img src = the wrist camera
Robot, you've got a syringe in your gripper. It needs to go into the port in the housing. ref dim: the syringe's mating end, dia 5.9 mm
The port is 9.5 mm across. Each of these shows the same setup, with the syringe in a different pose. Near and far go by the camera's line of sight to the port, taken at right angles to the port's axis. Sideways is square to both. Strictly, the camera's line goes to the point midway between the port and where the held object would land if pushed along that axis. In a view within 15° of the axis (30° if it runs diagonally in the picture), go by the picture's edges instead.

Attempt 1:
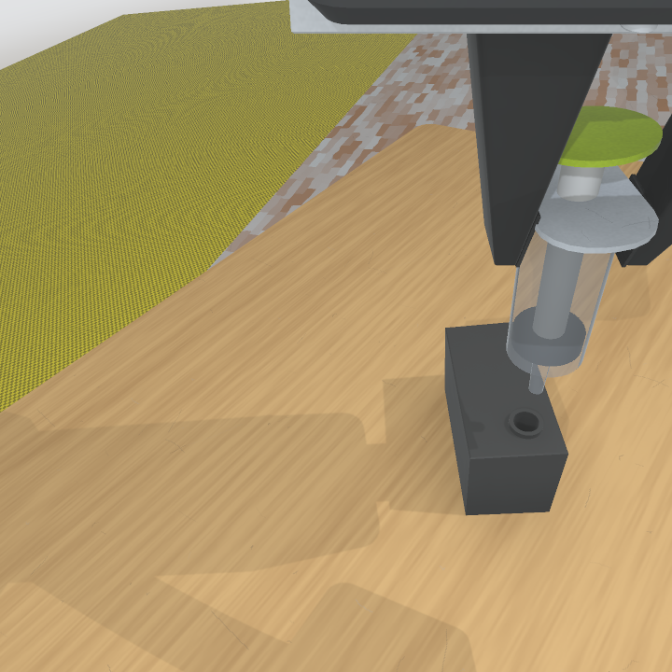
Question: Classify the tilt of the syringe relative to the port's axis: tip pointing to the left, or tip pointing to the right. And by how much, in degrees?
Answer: 0 deg
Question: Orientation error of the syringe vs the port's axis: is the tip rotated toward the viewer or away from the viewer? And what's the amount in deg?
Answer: 0 deg
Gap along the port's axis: 23 mm

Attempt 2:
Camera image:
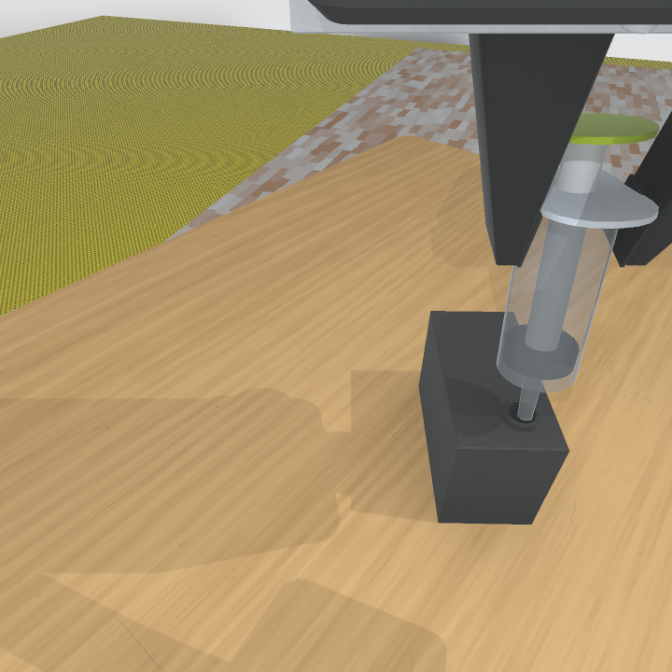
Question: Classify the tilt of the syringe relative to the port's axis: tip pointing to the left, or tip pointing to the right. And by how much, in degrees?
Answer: 6 deg right
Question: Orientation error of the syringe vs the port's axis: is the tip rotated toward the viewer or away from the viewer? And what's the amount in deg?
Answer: 5 deg toward
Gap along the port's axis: 0 mm

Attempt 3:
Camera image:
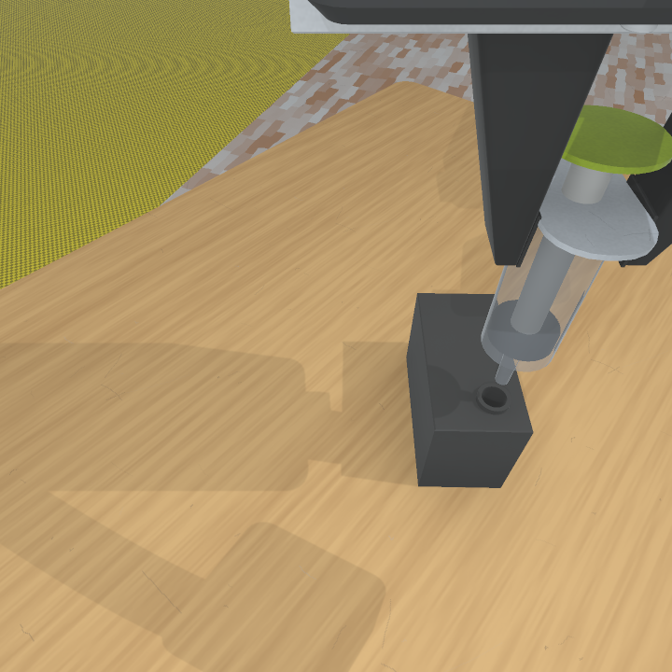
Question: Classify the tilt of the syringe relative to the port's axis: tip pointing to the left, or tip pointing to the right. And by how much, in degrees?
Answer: 0 deg
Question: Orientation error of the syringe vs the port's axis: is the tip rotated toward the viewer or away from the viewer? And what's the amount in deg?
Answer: 0 deg
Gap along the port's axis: 11 mm

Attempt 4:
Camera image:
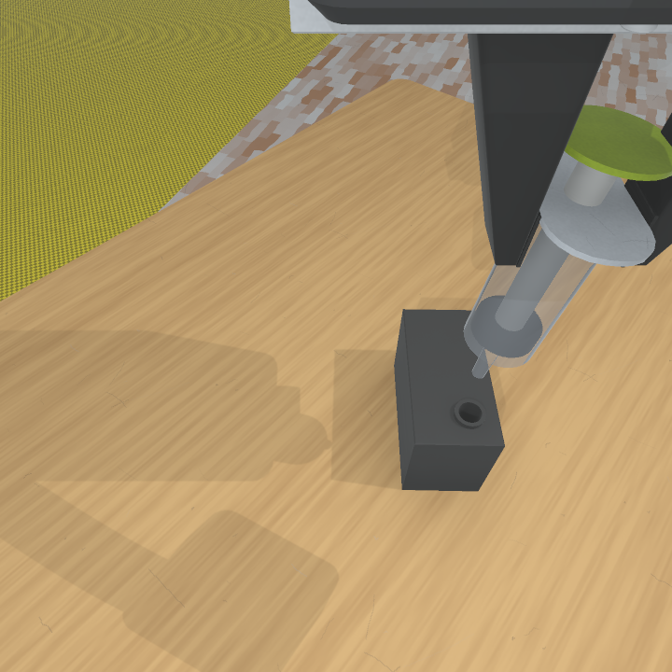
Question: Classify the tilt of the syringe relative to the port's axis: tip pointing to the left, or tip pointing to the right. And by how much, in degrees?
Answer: 5 deg left
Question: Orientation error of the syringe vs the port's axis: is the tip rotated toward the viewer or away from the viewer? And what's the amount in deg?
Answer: 3 deg toward
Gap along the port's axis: 29 mm
